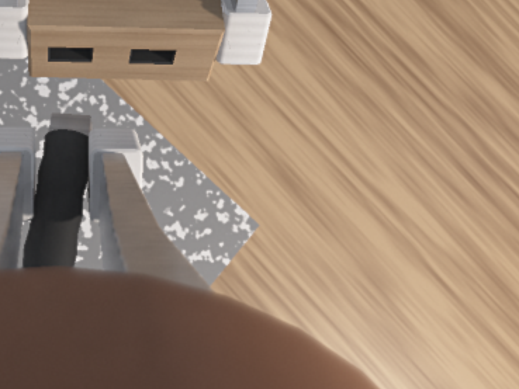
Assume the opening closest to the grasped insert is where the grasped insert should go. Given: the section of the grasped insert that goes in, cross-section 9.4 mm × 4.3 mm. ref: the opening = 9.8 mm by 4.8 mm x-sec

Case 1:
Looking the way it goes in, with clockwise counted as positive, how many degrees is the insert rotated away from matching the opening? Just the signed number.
-7
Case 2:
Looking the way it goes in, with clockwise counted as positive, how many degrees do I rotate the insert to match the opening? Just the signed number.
+7
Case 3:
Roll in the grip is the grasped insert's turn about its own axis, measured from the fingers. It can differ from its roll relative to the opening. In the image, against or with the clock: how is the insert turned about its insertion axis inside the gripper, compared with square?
against the clock
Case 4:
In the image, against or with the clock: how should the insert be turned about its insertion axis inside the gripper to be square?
with the clock
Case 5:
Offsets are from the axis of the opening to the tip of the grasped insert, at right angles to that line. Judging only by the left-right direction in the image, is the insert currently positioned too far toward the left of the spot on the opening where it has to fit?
No
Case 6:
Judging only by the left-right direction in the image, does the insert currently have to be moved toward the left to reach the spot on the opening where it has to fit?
Yes
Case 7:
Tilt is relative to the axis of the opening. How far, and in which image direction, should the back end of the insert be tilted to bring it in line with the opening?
8° to the right
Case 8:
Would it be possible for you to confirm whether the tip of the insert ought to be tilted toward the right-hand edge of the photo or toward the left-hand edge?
It ought to be tilted toward the left-hand edge.
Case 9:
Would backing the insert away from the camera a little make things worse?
Yes
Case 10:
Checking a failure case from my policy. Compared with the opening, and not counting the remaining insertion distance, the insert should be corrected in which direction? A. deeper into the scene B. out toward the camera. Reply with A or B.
B
